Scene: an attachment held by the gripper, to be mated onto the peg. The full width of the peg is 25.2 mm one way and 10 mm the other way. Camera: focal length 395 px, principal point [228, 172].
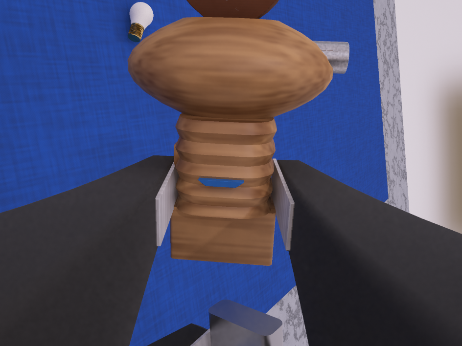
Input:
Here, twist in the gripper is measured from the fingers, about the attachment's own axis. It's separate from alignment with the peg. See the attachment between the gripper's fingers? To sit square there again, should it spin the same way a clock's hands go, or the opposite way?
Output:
It should spin the opposite way to a clock's hands, by 5°.
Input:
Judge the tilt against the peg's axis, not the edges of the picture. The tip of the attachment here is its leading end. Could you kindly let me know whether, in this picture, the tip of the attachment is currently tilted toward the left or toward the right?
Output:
The tip is tilted toward the left.
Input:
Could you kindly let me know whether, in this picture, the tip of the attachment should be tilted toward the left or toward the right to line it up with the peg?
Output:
The tip should be tilted toward the right.
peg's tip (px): [244, 316]
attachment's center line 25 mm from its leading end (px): [225, 176]
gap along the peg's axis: 20.8 mm
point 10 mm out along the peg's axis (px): [242, 287]
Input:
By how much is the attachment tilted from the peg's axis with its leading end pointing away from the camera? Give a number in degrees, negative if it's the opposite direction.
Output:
5
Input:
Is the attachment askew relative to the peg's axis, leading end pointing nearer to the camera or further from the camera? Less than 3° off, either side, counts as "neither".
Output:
further
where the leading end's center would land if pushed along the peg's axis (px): [226, 307]
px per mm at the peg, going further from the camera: 1.8
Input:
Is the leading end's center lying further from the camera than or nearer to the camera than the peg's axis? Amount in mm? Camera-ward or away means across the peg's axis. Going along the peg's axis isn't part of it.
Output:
further, 5.5 mm
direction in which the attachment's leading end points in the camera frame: [-0.04, 0.95, 0.29]
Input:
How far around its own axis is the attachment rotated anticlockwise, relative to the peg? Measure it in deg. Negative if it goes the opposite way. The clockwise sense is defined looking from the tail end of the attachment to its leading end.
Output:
35
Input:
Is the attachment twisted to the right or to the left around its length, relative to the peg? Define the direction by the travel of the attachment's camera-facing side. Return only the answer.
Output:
right
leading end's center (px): [222, 250]
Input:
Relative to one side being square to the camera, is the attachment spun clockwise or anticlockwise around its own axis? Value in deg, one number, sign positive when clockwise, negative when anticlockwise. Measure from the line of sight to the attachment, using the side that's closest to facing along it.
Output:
5
